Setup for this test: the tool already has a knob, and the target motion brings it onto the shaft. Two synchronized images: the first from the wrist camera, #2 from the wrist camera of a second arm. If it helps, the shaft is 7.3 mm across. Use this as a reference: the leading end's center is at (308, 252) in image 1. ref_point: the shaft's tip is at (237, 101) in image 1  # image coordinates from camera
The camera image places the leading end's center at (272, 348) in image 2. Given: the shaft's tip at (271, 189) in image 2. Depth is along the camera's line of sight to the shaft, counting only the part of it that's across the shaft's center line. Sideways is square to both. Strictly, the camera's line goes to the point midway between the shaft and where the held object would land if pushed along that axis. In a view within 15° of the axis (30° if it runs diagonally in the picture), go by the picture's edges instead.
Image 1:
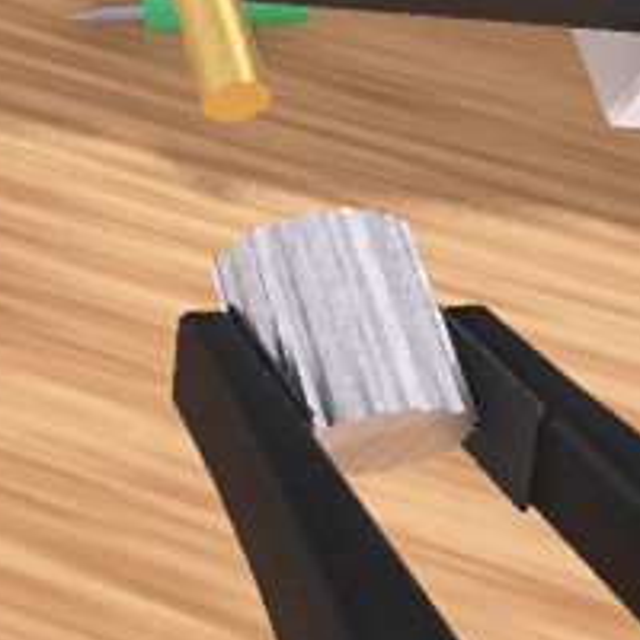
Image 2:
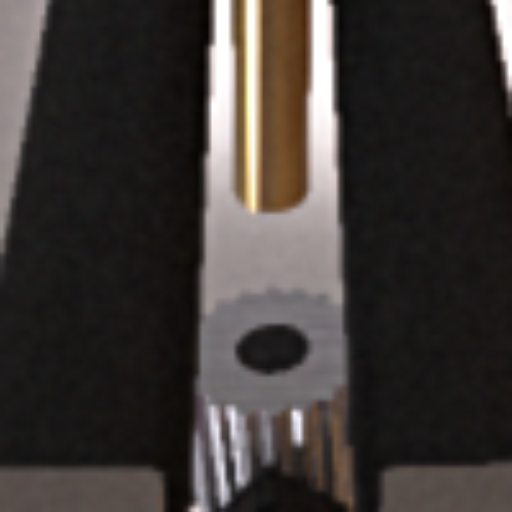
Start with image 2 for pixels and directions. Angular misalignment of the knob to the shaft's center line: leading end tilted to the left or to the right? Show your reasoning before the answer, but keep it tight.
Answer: Leading end at (272, 348)
10 mm back along its center line: (279, 420)
If it were straight, that would be at (272, 416)
The difference has a component of 7.3 px to the right
At about 9.54 px/mm, that's 7.3 / 9.54 = 0.8 mm
Its tail end leans asin(0.8 / 10) = 5° that way, so its leading end points to the left
Answer: Left
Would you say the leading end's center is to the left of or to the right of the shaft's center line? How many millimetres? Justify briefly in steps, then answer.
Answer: Leading end at (272, 348), shaft at (271, 189)
Gap along the axis ≈ 18.6 mm
Pushed straight on, it lands at (273, 208)
Its miss has a component of 1.9 px to the right
Scale that way ≈ 10.46 px/mm
Offset = 1.9 / 10.46 = 0.2 mm
Answer: 0.2 mm right
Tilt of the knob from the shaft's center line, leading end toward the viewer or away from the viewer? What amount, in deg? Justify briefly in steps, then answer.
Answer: Leading end at (272, 348)
10 mm back along its center line: (279, 420)
If it were straight, that would be at (272, 416)
The difference has a component of 3.8 px toward the viewer
At about 7.1 px/mm, that's 3.8 / 7.1 = 0.5 mm
Its tail end leans asin(0.5 / 10) = 3° that way, so its leading end points away from the viewer
Answer: 3 degrees away
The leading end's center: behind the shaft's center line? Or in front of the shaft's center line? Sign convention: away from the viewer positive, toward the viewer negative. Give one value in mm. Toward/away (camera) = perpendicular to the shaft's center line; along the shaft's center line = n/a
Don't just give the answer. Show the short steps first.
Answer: Image 2: leading end at (272, 348), shaft at (271, 189)
Image 1: leading end at (308, 252), shaft at (237, 101)
Let g be the gap along the axis, d the offset away from image 2's camera, and s the offset to the right in image 2
s ≈ 0.2 mm
In image 2 it looks 16.3 mm out along the axis: 0.78 g - 0.63 d = 16.3
In image 1 it looks 2.5 mm across the axis (right is positive): -0.9 d - 0.44 s = 2.5
Solving: g = 18.6 mm, d = -2.9 mm
Answer: -2.9
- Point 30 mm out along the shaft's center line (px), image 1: (312, 357)
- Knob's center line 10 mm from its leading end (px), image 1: (339, 347)
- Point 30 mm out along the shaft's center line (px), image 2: (270, 405)
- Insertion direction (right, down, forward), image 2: [0.02, -0.82, -0.57]
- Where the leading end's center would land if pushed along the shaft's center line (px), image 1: (262, 102)
